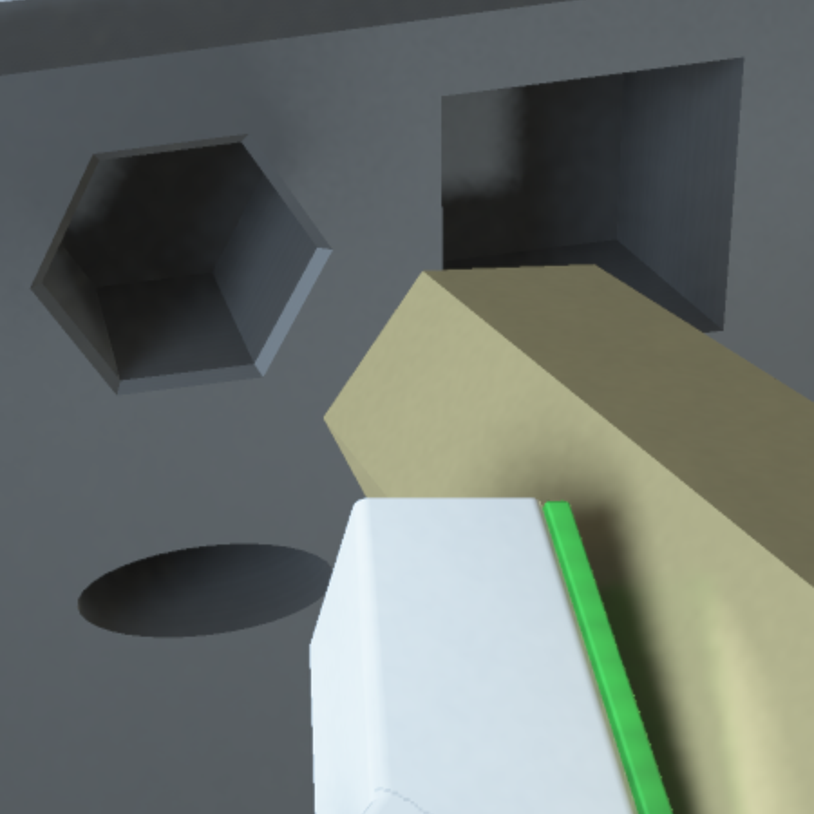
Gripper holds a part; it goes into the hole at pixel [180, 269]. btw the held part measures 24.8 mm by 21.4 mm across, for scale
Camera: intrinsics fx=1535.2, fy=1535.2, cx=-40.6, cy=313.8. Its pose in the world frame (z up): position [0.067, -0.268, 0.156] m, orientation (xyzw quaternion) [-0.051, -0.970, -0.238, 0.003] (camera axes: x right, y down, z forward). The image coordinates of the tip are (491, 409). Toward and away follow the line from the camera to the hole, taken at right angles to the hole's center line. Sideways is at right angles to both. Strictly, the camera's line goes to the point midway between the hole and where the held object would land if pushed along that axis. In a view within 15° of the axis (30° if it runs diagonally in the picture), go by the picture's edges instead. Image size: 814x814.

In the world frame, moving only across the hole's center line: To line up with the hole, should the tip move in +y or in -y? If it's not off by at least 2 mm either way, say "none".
none
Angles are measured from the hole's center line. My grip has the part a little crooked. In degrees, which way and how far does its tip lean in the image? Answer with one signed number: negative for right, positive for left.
6°
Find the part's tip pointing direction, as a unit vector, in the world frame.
[0.09, 0.12, -0.99]
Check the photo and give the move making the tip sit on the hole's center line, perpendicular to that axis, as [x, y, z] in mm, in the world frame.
[17.4, 0.0, 0.0]
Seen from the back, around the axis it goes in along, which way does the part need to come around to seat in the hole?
Counterclockwise
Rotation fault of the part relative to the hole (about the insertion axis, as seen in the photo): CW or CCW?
CW
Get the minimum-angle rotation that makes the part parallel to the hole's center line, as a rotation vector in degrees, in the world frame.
[-3, 5, 0]
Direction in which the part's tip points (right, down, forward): [-0.10, -0.34, 0.94]
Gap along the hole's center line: 32.0 mm
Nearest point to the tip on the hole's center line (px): (248, 433)
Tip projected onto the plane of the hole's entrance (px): (372, 249)
